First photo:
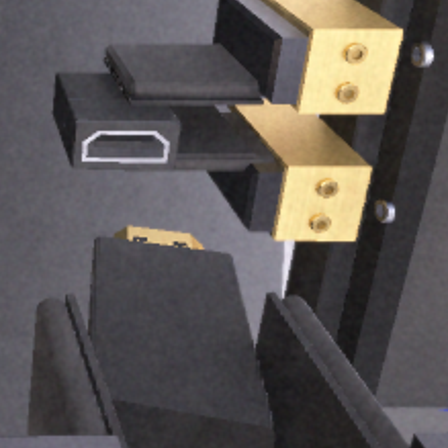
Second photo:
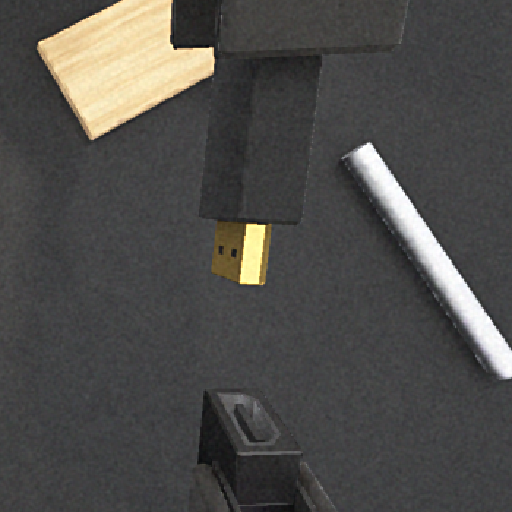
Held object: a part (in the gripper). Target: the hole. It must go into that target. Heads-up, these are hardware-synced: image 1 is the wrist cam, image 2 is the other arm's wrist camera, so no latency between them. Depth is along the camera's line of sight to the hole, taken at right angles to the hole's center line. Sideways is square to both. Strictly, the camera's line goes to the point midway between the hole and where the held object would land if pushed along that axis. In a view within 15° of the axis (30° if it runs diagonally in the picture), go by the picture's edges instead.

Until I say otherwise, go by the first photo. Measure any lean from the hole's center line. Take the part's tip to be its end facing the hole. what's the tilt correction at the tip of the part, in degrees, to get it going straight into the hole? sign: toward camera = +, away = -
+10°
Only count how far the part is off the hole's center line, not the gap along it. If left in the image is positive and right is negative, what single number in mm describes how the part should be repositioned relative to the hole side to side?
-2.1 mm
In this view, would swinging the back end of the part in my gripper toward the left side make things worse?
Yes
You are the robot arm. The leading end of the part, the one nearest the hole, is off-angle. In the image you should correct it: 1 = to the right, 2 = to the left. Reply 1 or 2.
2
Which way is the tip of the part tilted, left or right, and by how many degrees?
Right, 9 degrees
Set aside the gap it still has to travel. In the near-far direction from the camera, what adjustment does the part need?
Move it nearer the camera.
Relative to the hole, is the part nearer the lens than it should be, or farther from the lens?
Farther
